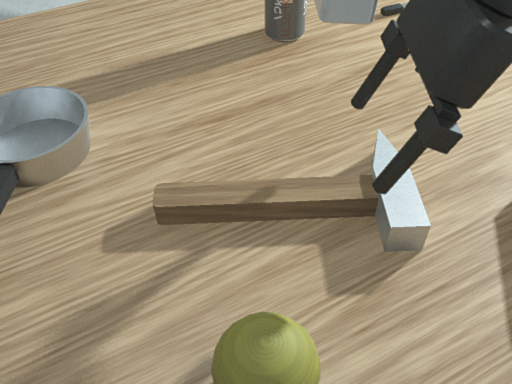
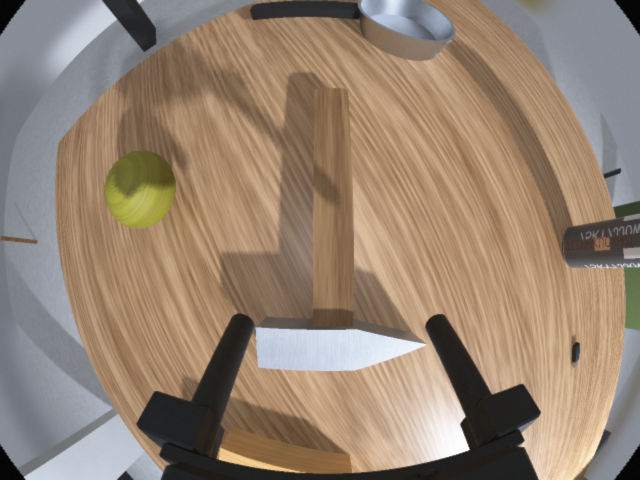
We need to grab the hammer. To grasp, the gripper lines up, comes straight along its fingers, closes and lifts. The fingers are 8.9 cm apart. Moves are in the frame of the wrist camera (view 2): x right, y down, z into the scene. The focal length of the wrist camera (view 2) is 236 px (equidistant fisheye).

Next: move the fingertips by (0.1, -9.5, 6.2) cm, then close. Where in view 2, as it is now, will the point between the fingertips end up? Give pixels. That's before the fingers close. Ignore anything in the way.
(336, 172)

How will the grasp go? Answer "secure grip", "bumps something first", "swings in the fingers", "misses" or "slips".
swings in the fingers

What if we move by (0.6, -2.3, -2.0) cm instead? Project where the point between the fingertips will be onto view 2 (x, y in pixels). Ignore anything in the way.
(363, 289)

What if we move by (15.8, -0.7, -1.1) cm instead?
(559, 290)

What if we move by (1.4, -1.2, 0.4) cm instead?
(368, 299)

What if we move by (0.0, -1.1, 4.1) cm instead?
(336, 288)

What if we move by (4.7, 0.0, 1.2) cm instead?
(419, 313)

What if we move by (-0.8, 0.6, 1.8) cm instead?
(325, 325)

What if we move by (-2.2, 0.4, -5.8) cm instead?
(283, 405)

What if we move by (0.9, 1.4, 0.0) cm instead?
(359, 349)
